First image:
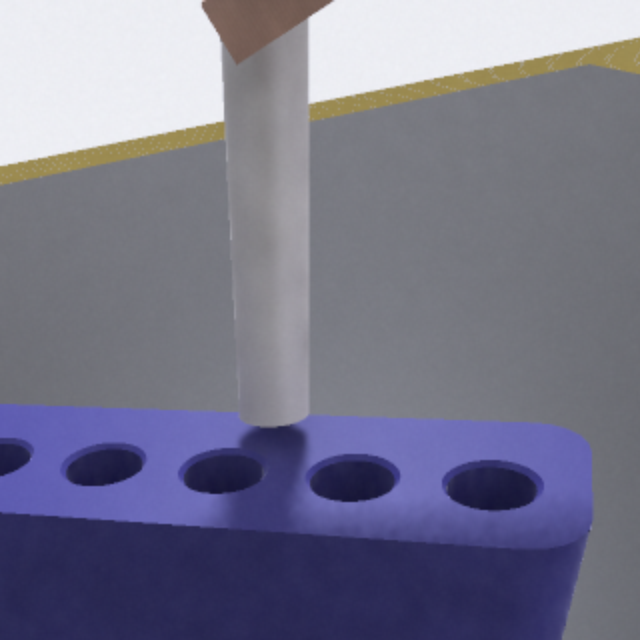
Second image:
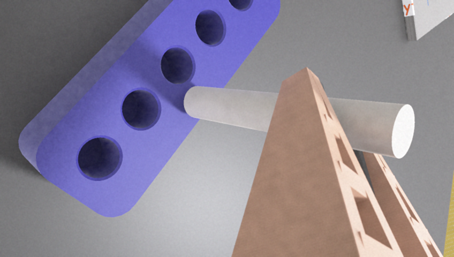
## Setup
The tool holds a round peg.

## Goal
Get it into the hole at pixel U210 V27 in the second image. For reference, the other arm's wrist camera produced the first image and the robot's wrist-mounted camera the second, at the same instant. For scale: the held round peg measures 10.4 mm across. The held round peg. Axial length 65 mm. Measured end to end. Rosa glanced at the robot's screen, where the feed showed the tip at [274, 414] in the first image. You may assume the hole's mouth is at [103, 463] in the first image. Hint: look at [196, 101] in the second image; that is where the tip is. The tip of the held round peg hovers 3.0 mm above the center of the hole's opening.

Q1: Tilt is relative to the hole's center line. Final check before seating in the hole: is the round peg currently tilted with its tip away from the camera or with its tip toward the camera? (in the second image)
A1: It is tilted with its tip 4° toward the camera.

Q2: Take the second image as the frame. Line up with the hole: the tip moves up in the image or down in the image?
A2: up

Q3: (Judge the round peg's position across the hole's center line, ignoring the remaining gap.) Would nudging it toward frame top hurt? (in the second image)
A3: No

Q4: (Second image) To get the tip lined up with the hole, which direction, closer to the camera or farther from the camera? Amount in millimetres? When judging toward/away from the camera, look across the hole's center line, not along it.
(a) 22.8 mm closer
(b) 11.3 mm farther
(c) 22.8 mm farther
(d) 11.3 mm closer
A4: b

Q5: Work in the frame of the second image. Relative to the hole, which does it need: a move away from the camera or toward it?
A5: away

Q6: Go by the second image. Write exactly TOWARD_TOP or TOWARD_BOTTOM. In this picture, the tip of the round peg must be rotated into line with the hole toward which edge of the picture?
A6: TOWARD_BOTTOM

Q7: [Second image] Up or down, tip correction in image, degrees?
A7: Down 4°

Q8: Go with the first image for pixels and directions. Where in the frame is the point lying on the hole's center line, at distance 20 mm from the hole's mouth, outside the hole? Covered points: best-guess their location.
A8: [76, 324]

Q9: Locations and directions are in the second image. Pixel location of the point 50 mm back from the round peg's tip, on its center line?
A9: [333, 121]

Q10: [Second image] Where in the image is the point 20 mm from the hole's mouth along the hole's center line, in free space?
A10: [249, 17]

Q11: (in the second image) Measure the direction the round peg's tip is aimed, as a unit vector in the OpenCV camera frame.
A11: [-0.67, -0.14, 0.73]

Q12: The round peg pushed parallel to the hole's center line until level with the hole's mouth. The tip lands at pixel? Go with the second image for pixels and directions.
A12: [192, 101]

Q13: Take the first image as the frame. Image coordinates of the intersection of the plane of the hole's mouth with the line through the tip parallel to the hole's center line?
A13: [274, 433]

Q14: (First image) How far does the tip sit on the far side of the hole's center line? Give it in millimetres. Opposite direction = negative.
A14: +2.9

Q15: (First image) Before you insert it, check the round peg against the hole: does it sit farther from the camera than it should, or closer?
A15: Farther
